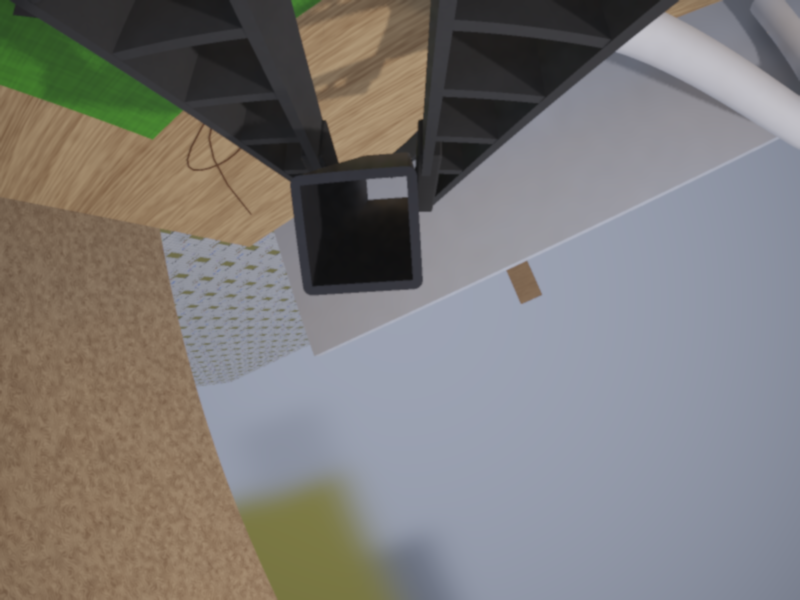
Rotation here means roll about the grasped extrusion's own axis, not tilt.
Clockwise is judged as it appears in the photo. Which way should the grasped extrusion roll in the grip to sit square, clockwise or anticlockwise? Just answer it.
Clockwise
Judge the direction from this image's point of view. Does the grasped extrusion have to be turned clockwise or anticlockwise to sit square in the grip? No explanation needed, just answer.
Clockwise
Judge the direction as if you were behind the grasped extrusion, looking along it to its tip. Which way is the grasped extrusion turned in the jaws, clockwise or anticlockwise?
Anticlockwise
